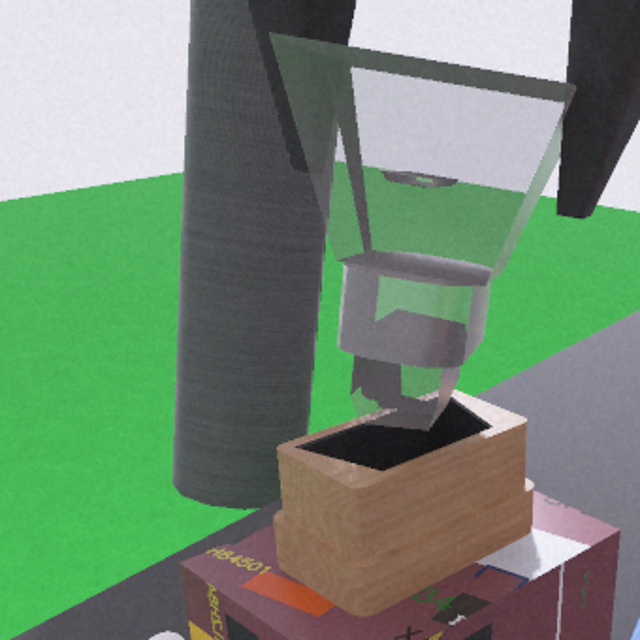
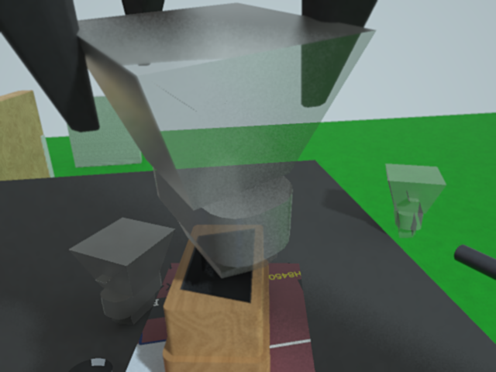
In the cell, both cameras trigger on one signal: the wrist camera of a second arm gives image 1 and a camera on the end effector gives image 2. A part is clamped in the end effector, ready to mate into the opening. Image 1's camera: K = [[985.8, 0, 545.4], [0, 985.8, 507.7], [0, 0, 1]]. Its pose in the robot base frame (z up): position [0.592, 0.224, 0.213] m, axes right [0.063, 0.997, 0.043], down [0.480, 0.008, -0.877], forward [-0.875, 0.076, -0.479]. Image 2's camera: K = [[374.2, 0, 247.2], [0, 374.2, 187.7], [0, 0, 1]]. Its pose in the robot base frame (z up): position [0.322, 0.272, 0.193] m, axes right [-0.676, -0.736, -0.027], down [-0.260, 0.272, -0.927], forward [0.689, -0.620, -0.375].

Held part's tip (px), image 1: [407, 412]
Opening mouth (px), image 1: [407, 432]
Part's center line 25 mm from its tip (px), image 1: [421, 290]
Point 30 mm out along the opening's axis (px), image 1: [403, 290]
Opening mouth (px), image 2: [221, 259]
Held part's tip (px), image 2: [221, 247]
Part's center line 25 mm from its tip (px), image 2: [216, 180]
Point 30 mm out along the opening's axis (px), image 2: [216, 170]
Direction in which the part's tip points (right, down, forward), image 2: [0.02, 0.83, 0.55]
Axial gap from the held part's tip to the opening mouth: 4.5 mm
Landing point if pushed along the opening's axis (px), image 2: [222, 260]
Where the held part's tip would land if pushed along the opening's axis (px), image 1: [407, 432]
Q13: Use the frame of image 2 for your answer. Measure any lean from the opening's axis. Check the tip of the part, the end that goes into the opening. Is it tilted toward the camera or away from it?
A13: Away from it
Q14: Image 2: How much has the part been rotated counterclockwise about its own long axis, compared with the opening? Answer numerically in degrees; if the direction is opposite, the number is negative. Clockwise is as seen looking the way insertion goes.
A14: +37
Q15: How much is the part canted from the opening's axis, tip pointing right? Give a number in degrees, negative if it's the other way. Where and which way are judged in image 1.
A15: -8
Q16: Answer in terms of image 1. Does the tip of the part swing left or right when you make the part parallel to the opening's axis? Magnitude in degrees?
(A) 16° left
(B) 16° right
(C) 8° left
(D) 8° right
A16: D
